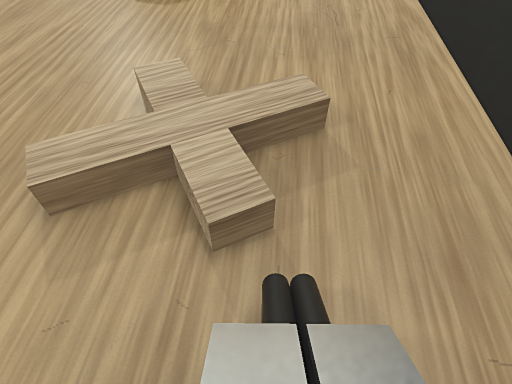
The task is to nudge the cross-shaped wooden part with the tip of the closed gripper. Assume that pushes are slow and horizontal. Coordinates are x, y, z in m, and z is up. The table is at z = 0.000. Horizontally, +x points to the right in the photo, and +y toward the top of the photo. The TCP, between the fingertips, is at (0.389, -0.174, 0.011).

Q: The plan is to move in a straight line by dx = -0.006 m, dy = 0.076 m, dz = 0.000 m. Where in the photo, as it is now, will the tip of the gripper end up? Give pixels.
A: (264, 138)

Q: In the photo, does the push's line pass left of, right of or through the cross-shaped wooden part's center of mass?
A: Right of it

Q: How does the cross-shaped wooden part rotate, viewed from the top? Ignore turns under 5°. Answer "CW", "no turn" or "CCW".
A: CCW

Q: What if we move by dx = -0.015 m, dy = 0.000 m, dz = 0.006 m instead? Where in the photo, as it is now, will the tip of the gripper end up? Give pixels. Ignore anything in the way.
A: (237, 292)

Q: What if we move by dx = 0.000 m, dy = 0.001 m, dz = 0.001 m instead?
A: (288, 297)
